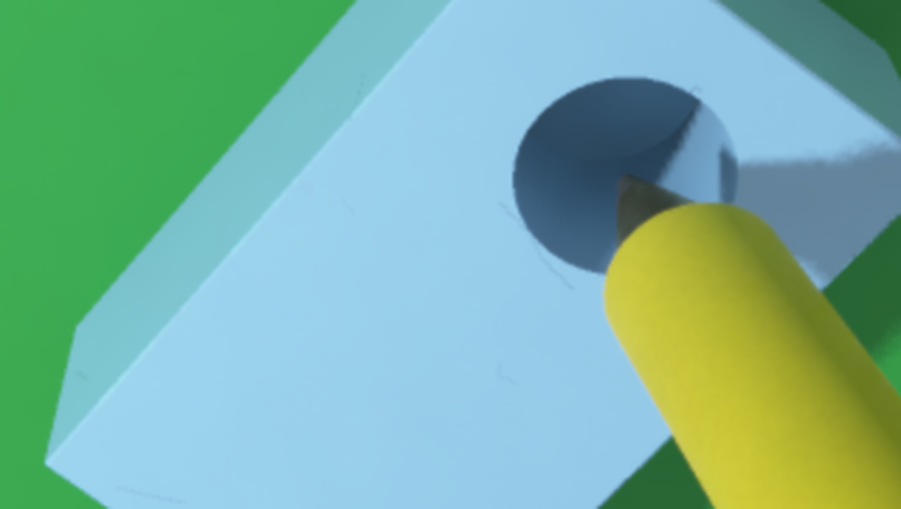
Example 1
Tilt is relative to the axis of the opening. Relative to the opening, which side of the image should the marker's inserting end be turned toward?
Right
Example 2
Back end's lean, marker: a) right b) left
a
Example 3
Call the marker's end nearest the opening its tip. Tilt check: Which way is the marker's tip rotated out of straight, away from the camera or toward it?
The tip is rotated 4° toward the camera.
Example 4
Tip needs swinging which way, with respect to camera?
Away from the camera.
